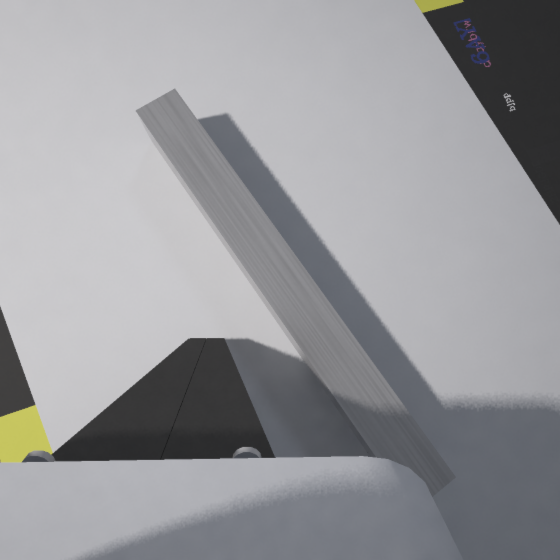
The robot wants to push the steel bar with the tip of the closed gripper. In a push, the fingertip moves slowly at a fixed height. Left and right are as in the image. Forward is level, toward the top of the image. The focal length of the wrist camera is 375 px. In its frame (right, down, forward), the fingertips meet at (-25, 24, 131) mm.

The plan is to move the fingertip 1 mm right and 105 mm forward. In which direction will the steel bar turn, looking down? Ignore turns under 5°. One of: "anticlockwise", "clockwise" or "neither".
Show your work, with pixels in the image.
The push goes from (207, 349) to (220, 84).
In the image, it goes mostly up.
The center of mass is at (281, 284).
The push's line passes left of the center of mass.
Pushing up, left of the center of mass, turns it clockwise.
Answer: clockwise
